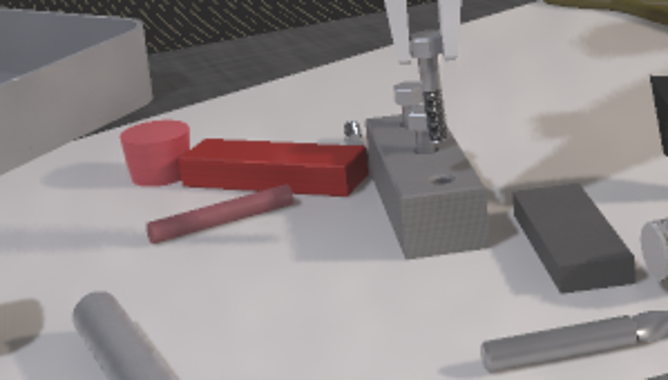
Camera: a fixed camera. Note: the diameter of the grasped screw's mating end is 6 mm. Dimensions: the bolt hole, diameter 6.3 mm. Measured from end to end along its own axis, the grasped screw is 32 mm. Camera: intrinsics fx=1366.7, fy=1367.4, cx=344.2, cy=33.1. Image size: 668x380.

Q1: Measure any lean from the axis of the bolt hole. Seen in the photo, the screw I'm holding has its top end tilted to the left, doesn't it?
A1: Yes
